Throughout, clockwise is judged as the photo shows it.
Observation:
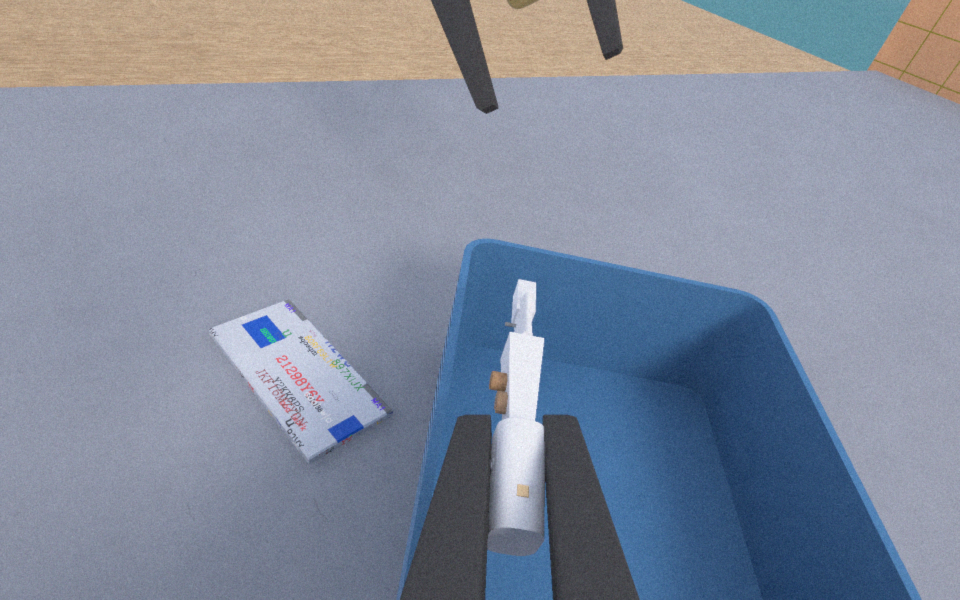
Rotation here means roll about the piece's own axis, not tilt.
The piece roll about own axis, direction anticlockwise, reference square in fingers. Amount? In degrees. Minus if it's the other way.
-14
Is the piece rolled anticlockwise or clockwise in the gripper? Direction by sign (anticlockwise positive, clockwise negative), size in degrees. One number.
-14
